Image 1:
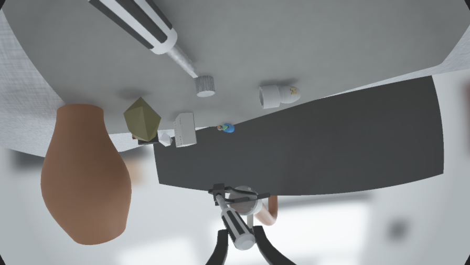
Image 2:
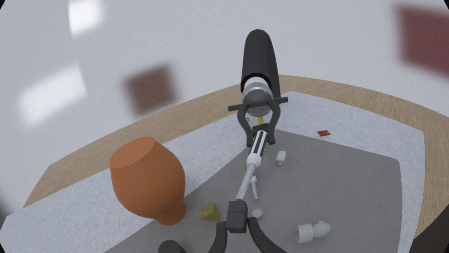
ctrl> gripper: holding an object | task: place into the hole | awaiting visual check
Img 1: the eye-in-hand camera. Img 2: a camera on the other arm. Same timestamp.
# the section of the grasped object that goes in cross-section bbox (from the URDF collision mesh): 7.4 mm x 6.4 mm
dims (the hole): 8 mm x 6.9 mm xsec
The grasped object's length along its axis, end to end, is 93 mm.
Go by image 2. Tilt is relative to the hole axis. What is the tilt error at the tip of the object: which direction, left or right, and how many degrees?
Left, 14.1°

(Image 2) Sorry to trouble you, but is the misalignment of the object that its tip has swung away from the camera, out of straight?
Yes

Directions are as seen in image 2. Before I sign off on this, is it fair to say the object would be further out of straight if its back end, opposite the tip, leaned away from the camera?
No

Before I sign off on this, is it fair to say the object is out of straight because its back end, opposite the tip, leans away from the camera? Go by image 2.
No
